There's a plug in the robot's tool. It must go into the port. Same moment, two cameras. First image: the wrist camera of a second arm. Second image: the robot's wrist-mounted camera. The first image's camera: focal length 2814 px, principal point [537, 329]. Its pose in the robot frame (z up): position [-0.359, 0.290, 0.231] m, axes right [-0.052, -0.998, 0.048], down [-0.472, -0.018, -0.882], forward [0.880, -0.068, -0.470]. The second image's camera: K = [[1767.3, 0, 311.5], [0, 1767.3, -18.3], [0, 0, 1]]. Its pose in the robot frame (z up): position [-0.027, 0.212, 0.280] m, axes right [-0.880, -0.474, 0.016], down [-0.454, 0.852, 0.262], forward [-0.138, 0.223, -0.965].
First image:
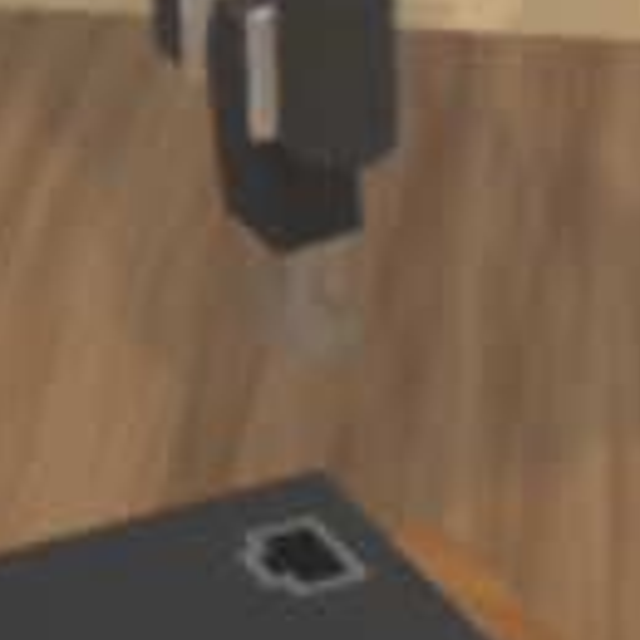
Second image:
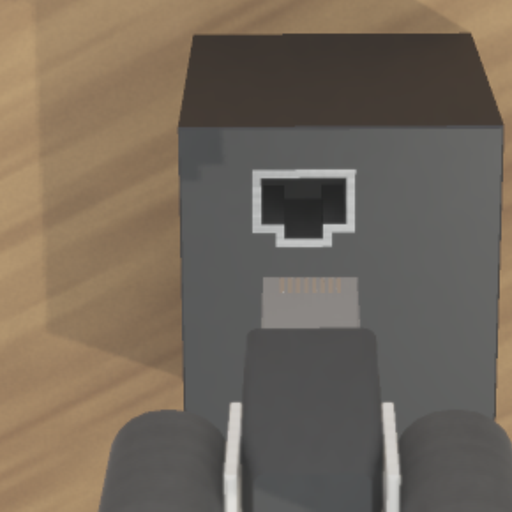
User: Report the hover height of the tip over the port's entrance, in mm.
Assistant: 30.4 mm

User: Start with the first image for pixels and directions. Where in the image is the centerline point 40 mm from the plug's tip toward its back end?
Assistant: [272, 12]

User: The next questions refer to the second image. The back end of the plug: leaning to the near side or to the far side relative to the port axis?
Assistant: far side

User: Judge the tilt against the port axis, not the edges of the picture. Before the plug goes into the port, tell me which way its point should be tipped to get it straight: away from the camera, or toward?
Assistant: Away

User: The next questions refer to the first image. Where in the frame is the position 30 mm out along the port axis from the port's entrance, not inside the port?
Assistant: [307, 334]

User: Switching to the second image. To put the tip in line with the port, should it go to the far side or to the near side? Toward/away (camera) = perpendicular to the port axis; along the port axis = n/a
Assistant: near side

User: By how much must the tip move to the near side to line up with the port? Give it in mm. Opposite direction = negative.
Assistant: 0.7

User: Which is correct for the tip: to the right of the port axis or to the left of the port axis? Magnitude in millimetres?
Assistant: right, 0.4 mm

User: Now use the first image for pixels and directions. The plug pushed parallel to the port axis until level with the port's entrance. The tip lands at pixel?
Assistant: [302, 558]

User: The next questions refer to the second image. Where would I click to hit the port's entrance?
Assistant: [303, 201]

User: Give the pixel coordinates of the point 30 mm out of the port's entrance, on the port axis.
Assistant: [306, 293]

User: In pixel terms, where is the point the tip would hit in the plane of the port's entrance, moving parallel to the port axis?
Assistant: [306, 205]

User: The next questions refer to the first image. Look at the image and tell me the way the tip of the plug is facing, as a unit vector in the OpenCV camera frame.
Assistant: [0.04, 0.86, 0.51]

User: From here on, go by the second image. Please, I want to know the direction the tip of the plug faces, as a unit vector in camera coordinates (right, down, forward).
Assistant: [-0.01, -0.36, 0.93]

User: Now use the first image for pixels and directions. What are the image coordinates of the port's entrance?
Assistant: [305, 555]

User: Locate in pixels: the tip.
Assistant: [304, 333]

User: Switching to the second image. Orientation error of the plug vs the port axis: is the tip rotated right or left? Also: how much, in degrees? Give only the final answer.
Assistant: right, 1 degree

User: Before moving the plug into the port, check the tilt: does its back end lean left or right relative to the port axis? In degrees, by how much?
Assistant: left, 1 degree

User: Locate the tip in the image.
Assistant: [310, 299]

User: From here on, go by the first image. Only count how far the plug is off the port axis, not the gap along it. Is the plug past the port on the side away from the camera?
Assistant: No

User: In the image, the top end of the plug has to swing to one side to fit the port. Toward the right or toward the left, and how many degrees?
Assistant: Toward the right, 5°

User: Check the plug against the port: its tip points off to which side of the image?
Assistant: Right

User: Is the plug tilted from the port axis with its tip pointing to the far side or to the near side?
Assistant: far side
